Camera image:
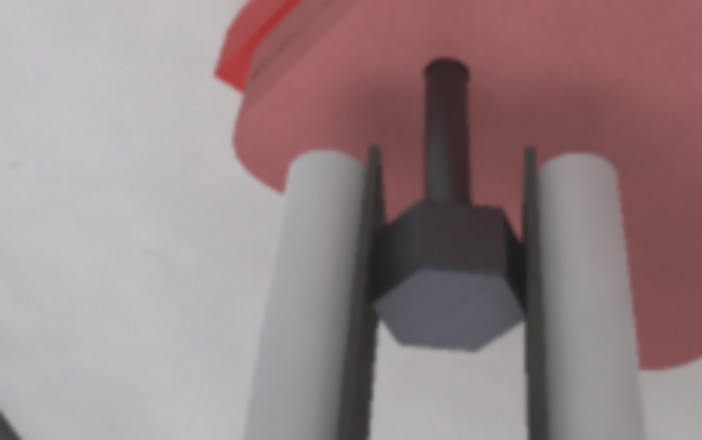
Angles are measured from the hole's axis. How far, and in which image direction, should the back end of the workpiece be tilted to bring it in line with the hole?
2.3° to the left

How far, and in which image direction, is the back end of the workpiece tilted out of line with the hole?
2.3° to the right
